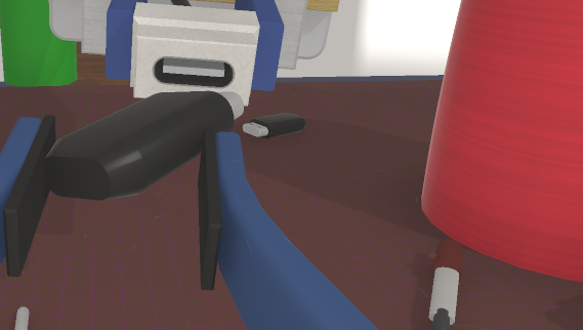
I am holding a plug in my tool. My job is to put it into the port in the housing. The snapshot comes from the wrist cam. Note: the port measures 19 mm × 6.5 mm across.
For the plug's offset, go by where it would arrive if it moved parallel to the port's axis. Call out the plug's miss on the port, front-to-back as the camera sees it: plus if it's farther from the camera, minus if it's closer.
+3.6 mm
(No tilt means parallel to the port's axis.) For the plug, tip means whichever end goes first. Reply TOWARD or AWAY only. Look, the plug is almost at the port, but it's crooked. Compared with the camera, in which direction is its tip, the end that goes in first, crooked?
AWAY
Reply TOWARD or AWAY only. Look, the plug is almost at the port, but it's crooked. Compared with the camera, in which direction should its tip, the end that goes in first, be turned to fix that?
TOWARD
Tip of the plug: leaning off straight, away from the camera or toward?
Away
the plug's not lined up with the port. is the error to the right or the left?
to the right
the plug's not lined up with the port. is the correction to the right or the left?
to the left
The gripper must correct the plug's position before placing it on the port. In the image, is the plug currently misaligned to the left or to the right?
To the right
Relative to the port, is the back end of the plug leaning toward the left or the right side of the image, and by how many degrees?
Toward the left side, 33 degrees
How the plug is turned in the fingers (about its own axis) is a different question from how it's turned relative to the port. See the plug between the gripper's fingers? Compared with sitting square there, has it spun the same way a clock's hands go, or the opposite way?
It has spun the opposite way to a clock's hands, by 18°.
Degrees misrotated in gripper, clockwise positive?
-18°
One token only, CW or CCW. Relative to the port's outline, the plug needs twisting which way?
CW
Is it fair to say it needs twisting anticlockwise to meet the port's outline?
No
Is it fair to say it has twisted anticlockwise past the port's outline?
Yes
